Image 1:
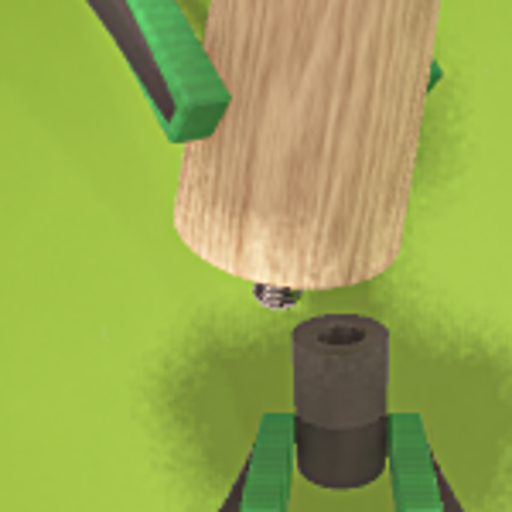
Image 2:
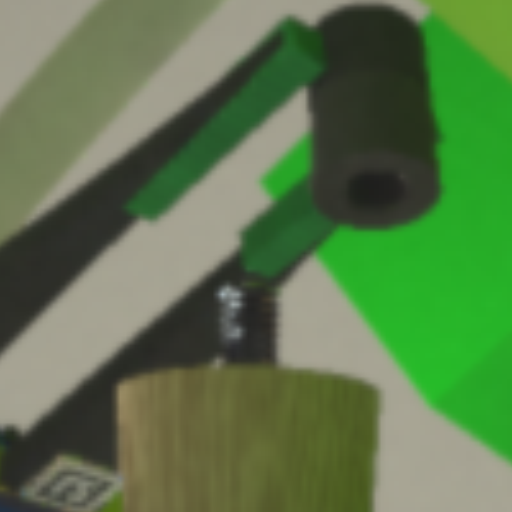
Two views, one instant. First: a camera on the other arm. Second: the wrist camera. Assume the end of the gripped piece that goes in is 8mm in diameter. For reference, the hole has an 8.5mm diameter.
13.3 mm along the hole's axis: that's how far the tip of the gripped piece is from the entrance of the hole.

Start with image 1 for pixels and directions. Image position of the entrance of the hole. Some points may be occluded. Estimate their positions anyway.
[340, 333]
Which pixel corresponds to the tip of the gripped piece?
[276, 295]
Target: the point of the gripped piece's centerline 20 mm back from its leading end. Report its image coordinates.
[294, 183]
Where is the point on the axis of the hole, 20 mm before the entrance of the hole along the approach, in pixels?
[339, 226]
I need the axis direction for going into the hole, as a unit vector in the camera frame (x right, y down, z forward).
[0.01, 0.88, 0.47]
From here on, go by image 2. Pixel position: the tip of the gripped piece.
[250, 291]
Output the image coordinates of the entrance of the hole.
[376, 192]
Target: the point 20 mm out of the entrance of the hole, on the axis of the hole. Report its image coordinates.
[384, 319]
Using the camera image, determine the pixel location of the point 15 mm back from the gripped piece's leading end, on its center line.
[249, 404]
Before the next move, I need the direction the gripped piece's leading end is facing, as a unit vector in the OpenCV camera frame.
[0.01, -0.99, 0.10]
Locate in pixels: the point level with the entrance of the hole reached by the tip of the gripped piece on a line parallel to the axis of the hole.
[250, 210]
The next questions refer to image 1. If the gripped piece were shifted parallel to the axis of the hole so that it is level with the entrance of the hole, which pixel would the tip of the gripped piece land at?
[280, 370]
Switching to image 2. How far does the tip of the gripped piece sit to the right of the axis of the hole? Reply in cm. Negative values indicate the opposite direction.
-1.7
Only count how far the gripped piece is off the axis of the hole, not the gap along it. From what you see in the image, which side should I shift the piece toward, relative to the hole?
The right
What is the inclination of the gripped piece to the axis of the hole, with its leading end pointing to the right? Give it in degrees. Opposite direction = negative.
2
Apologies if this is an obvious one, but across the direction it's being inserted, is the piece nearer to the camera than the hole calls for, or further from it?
further
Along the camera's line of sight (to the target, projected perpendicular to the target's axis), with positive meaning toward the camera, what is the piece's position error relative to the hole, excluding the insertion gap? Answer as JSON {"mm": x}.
{"mm": -3}
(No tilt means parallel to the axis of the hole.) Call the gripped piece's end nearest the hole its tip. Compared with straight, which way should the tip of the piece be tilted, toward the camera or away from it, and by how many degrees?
Away from the camera, 17°
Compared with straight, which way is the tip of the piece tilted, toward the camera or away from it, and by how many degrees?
Toward the camera, 17°
